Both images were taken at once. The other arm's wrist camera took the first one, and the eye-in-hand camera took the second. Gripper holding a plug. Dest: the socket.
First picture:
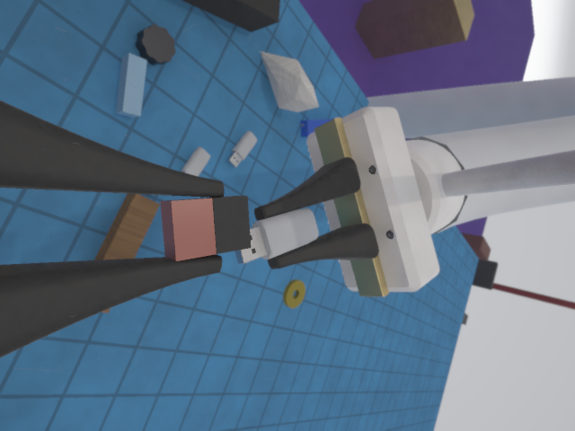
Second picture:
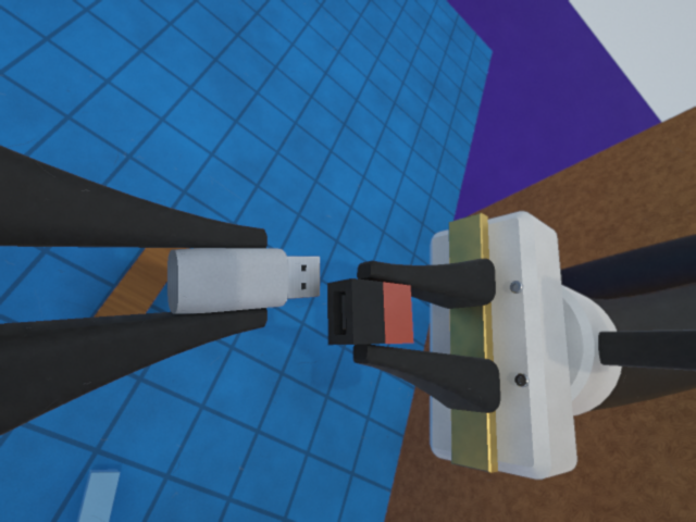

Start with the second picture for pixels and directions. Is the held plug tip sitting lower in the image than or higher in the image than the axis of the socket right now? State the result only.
Higher
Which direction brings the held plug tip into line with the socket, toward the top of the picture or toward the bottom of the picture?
Down
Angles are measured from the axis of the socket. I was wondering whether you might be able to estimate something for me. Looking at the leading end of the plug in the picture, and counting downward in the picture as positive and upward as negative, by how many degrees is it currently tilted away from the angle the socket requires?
-7°
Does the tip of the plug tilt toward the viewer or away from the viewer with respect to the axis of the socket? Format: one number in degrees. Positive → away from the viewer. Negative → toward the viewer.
-5
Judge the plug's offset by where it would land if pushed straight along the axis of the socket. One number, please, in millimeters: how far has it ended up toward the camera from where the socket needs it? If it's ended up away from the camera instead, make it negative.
-10.1 mm
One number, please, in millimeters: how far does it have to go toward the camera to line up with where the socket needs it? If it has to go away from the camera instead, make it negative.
+10.1 mm
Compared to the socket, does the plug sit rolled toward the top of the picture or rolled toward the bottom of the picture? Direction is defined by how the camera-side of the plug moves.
Down
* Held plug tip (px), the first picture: (236, 249)
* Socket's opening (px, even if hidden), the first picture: (241, 221)
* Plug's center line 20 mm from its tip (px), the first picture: (275, 235)
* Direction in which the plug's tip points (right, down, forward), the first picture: [-0.72, 0.21, -0.66]
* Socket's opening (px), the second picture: (339, 312)
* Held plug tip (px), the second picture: (315, 276)
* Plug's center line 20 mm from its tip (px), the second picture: (254, 278)
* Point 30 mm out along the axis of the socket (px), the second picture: (244, 307)
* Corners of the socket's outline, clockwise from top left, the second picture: (333, 290), (345, 288), (346, 334), (333, 335)
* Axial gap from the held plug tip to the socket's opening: 1.8 mm
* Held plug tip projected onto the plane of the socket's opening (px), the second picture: (320, 276)
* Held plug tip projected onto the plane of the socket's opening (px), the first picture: (232, 249)
